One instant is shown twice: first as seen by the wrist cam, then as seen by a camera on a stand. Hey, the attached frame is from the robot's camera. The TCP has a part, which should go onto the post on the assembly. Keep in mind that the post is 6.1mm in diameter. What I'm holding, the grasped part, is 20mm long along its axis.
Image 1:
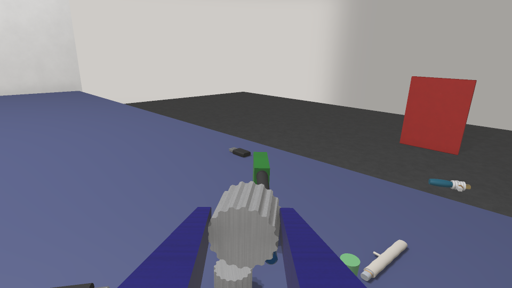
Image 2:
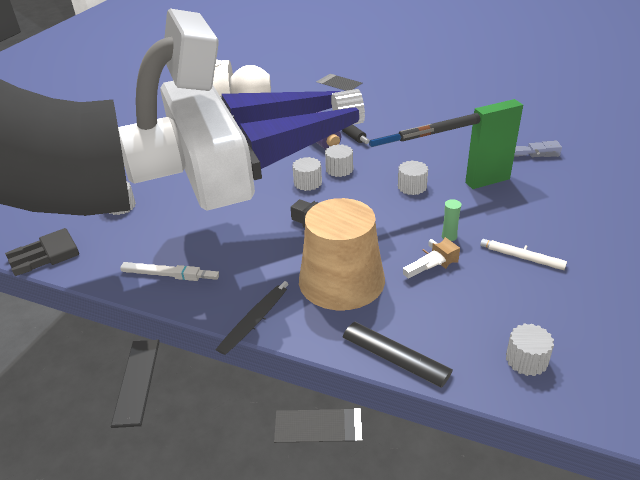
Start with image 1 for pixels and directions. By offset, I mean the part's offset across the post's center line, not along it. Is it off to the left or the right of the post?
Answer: left
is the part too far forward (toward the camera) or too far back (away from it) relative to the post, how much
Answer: too far forward, 30.1 mm
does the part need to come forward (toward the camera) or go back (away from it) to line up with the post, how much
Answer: back, 30.1 mm
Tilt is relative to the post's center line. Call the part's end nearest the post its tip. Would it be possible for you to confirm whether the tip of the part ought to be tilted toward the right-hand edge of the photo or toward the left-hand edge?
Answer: It ought to be tilted toward the left-hand edge.
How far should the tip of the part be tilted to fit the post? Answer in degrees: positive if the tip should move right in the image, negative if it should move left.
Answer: -9°
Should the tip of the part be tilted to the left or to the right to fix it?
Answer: The tip should be tilted to the left.
